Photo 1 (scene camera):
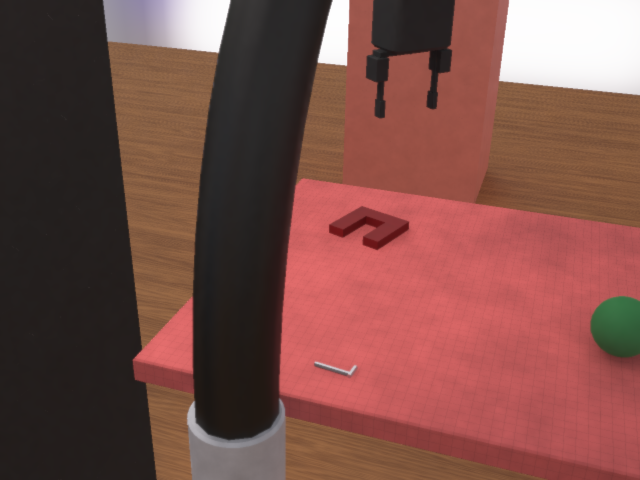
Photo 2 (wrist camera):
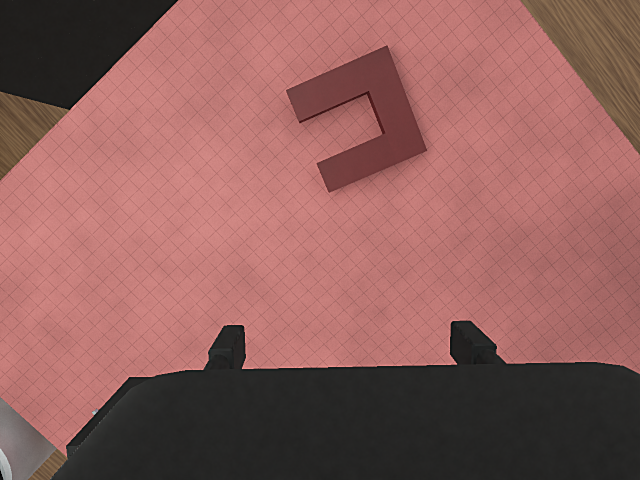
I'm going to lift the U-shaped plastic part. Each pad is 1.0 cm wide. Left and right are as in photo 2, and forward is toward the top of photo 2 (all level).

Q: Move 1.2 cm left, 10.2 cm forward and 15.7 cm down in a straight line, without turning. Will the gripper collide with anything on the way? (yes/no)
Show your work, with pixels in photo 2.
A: Path of the gripper's tip: [347, 340] to [313, 103]
Height above the table: 20.6 cm to 4.9 cm
Nothing is in the way.
Answer: no
